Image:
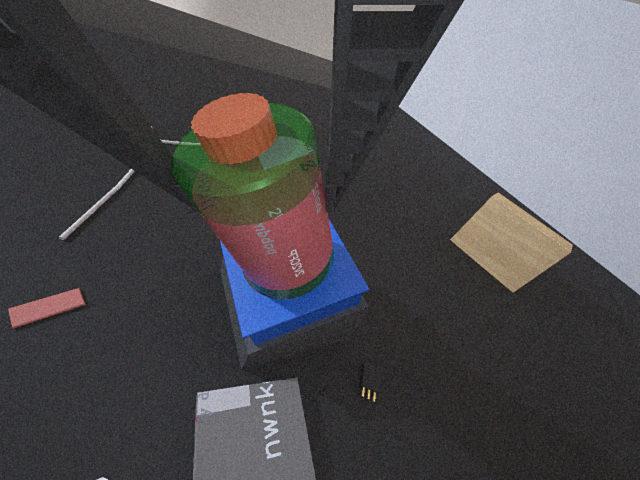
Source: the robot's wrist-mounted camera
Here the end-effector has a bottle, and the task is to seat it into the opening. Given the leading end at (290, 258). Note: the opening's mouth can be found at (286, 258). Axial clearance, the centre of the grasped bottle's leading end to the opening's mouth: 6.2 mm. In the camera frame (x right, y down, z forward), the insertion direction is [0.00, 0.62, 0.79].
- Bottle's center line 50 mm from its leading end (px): (271, 213)
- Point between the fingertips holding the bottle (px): (265, 204)
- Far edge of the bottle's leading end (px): (285, 227)
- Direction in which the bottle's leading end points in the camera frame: [0.13, 0.58, 0.81]
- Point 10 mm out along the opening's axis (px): (285, 251)
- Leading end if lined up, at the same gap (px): (285, 254)
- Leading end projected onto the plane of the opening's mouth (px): (291, 263)
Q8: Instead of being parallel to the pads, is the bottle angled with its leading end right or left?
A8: Right
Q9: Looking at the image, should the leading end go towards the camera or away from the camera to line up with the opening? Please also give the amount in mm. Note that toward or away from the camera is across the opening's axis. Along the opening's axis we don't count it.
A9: Away, 4.3 mm
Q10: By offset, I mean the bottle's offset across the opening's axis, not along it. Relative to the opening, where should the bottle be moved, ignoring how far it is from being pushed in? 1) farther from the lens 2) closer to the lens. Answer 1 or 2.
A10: 1
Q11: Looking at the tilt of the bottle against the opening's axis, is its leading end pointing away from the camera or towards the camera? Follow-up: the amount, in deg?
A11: Away, 1°
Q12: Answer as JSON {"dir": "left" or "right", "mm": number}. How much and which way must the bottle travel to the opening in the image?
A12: {"dir": "left", "mm": 3.0}
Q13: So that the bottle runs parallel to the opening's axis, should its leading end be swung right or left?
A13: Left
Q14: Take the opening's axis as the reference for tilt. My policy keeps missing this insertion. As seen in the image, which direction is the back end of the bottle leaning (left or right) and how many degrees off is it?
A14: Left, 8 degrees
